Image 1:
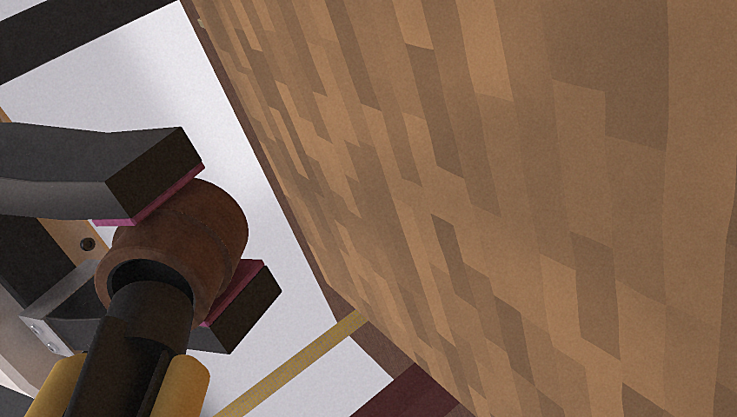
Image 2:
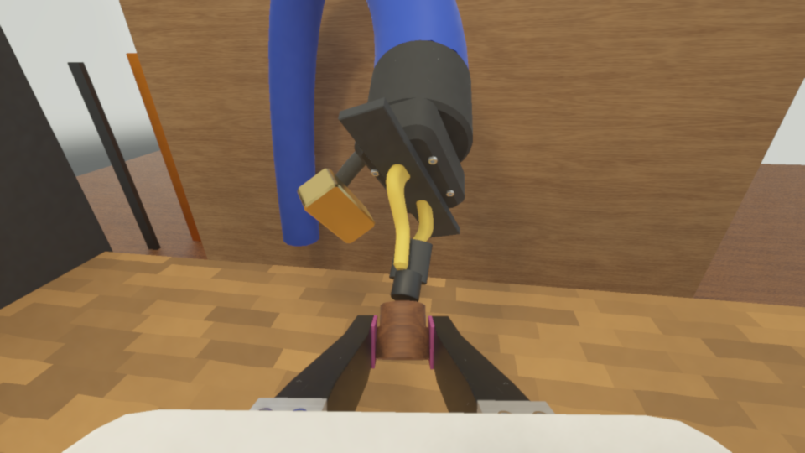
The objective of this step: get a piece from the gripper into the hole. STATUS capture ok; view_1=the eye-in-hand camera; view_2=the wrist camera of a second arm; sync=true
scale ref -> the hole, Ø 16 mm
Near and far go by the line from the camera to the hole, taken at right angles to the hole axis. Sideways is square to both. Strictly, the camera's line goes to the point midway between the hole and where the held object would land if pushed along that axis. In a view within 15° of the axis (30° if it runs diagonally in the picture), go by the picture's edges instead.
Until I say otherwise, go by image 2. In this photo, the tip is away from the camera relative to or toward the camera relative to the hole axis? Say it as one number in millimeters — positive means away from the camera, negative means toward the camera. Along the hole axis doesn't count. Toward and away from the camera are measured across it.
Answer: 2

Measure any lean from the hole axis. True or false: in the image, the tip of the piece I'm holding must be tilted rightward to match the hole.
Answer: True

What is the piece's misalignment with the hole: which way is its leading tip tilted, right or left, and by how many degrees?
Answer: Left, 10 degrees

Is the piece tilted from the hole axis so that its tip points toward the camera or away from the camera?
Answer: Toward

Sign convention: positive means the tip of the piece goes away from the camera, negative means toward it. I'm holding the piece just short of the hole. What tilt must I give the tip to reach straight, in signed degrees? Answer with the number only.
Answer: 6
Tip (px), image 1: [153, 307]
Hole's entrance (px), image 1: [151, 294]
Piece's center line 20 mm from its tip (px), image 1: [127, 401]
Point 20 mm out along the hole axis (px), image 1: [102, 374]
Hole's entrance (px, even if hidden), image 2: [403, 305]
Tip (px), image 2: [404, 299]
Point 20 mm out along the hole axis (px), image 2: [403, 266]
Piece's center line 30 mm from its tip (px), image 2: [413, 247]
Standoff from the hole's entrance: 3 mm
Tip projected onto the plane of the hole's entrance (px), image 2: [404, 306]
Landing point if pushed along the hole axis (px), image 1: [160, 295]
